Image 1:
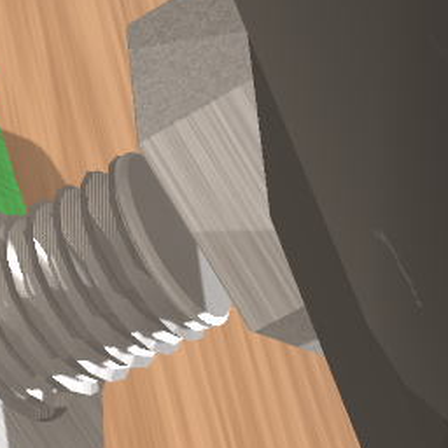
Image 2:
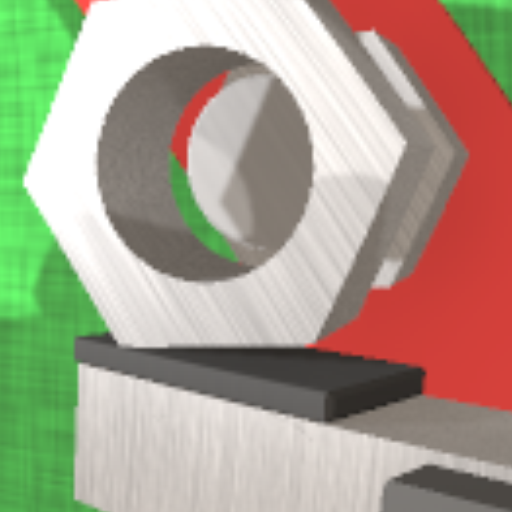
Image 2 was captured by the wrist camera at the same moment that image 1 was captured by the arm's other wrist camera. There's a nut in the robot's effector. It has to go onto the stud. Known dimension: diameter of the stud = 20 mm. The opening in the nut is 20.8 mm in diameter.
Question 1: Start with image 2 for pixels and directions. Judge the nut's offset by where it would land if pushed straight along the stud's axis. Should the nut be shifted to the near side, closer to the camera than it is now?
No

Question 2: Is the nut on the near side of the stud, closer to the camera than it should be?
Yes

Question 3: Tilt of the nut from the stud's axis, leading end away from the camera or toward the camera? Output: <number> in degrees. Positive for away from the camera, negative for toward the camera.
0
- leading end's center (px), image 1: (226, 198)
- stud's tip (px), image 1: (181, 235)
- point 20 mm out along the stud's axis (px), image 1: (357, 139)
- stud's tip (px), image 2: (265, 161)
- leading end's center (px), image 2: (260, 164)
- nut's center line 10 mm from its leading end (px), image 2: (227, 164)
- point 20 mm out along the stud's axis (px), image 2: (198, 159)
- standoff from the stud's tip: 6.2 mm
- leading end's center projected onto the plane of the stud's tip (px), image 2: (277, 165)
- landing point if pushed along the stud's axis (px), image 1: (173, 228)

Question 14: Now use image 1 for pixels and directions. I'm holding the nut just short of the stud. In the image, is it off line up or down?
up
